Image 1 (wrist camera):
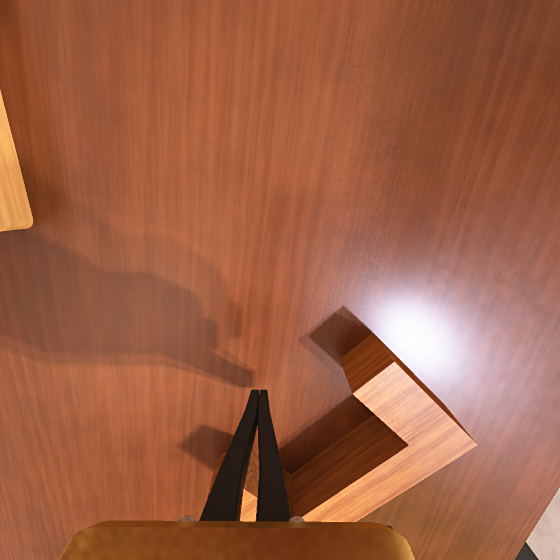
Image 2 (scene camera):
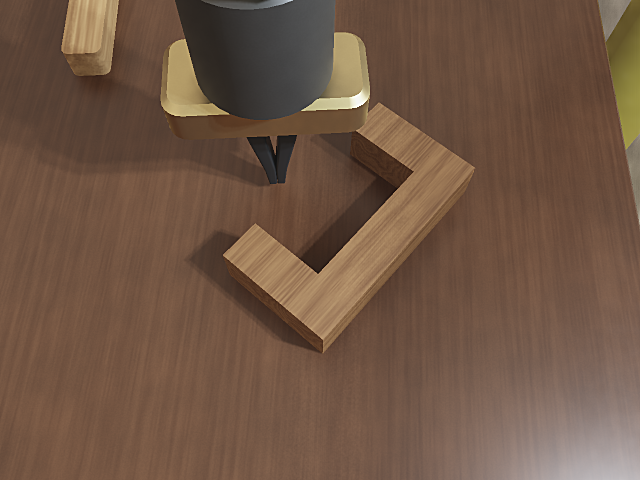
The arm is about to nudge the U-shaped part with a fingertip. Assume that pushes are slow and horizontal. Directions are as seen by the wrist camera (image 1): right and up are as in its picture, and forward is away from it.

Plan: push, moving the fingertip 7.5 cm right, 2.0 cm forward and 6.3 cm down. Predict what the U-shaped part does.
It slides along with almost no turn.

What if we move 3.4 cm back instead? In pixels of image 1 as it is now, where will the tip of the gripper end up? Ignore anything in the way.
[253, 431]
